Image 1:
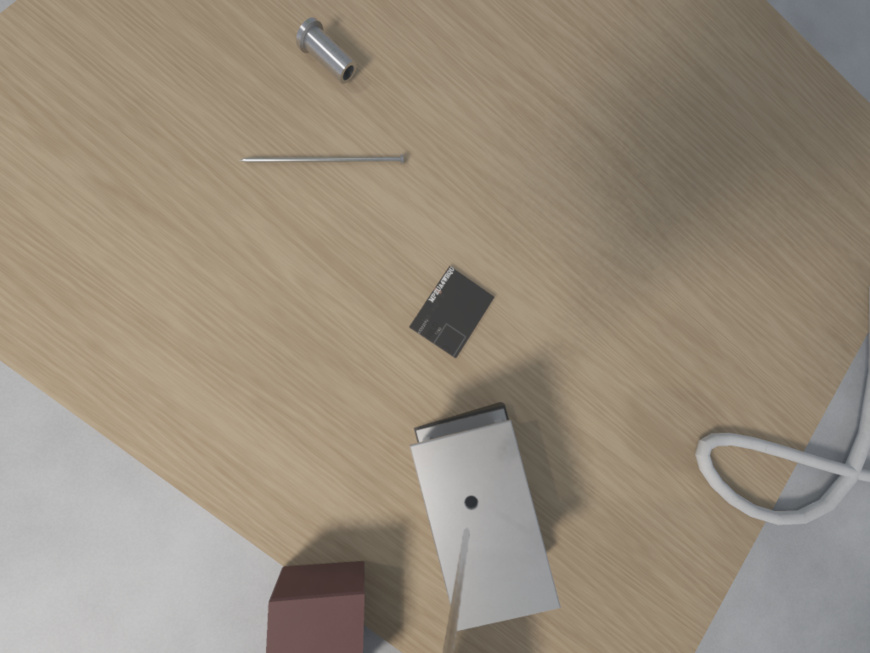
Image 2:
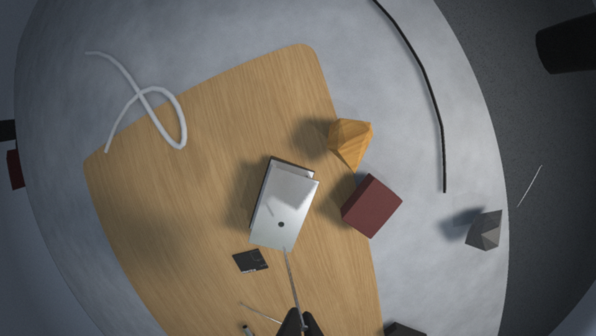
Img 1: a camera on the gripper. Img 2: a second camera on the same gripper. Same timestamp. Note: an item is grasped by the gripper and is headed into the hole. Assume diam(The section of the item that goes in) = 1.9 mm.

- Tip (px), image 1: (467, 527)
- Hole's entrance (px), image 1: (471, 502)
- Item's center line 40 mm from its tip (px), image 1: (452, 625)
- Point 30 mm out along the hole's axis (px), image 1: (474, 548)
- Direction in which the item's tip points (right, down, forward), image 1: [0.15, 0.03, 0.99]
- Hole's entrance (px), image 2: (281, 224)
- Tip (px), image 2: (283, 245)
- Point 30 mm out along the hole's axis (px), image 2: (283, 247)
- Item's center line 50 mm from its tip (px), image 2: (297, 303)
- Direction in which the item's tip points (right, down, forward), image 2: [-0.19, -0.31, 0.93]
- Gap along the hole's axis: 23.7 mm
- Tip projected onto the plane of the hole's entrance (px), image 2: (281, 228)
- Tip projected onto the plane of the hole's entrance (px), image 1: (465, 495)

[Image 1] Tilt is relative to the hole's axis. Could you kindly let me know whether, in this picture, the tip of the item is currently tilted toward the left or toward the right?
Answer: The tip is tilted toward the right.

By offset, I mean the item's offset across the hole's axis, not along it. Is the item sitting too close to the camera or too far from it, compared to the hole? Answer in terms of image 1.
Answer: Too close

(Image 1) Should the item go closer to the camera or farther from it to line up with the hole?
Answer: Farther

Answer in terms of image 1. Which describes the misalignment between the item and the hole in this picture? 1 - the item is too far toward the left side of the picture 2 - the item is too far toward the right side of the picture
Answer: 1

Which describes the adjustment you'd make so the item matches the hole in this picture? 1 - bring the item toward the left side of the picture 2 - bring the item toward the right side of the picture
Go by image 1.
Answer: 2

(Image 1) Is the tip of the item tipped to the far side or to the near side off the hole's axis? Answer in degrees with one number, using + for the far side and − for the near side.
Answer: 1

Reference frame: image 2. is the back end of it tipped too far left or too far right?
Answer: right

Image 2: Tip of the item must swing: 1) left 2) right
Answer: 2
